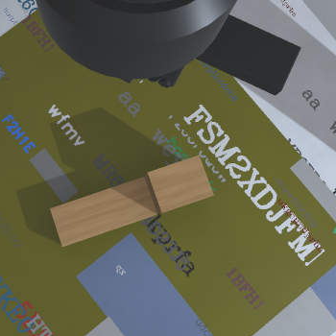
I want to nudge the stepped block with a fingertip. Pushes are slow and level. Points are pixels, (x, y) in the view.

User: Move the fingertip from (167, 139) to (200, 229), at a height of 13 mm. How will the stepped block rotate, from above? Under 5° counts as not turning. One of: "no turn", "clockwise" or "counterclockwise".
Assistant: clockwise
